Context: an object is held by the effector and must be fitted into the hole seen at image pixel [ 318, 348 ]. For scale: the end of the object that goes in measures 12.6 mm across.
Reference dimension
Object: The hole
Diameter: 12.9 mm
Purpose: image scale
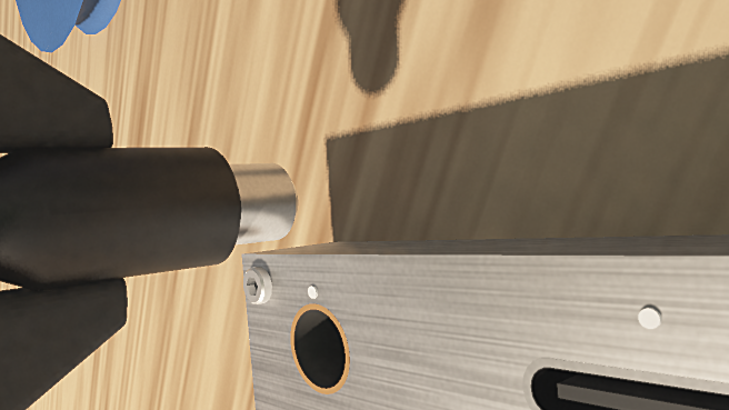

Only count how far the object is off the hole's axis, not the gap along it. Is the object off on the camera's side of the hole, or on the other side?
the other side

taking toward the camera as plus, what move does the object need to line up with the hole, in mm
+1.9 mm

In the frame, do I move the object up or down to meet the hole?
down
